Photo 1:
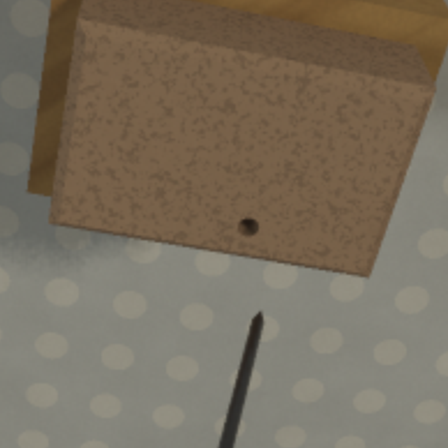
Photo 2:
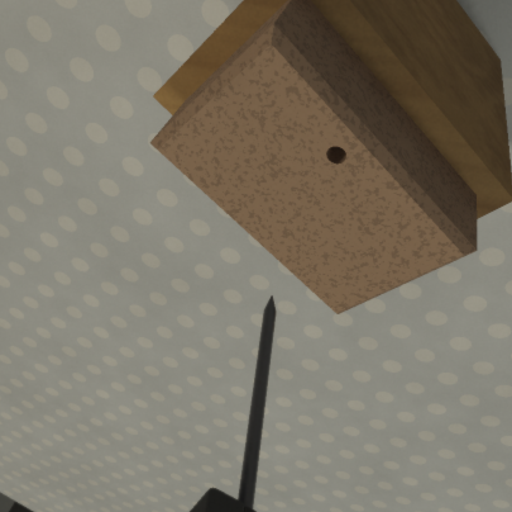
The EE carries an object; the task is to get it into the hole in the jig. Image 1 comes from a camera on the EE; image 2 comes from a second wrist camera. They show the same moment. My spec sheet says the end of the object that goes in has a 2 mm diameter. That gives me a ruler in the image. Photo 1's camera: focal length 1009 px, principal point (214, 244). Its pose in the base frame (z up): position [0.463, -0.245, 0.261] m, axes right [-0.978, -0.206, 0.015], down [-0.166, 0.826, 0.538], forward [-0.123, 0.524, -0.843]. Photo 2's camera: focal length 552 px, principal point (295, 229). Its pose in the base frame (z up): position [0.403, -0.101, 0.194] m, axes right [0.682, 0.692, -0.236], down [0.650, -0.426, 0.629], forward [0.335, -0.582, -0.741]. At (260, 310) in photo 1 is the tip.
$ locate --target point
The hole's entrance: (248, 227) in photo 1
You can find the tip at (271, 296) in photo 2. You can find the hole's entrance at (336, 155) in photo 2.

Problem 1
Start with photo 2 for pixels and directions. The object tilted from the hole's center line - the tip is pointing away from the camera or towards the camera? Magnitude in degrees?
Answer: towards, 4°

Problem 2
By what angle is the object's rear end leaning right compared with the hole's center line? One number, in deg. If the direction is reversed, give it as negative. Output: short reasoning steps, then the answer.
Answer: Tip at (271, 296)
20 mm back along its center line: (256, 420)
If it were straight, that would be at (230, 407)
The difference has a component of 28.5 px right
At about 7.71 px/mm, that's 28.5 / 7.71 = 3.7 mm
Its rear end leans asin(3.7 / 20) = 11° that way, so its tip points left
=> 11

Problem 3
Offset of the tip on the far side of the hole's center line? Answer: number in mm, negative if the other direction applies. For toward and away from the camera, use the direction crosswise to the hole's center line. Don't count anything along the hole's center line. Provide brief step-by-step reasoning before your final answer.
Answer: Photo 2: tip at (271, 296), hole at (336, 155)
Photo 1: tip at (260, 310), hole at (248, 227)
Let g be the gap along the axis, d the offset away from photo 2's camera, and s the offset to the right in photo 2
s ≈ -2.3 mm
In photo 2 it looks 23.6 mm out along the axis: 0.55 g + 0.83 d + 0.02 s = 23.6
In photo 1 it looks 12.7 mm out along the axis: 0.53 g - 0.83 d + 0.21 s = 12.7
Solving: g = 34.1 mm, d = 5.9 mm
=> 5.9
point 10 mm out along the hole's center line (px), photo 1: (250, 257)
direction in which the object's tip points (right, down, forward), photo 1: [0.18, -0.52, 0.83]
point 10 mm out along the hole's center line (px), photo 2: (326, 184)
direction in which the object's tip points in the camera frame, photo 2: [0.07, -0.73, 0.68]
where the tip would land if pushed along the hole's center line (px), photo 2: (317, 173)
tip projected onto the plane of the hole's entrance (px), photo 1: (250, 198)

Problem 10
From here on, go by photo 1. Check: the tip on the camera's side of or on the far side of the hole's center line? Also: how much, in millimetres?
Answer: camera's side, 6.1 mm

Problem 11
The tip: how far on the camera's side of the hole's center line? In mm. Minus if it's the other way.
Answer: 6.1
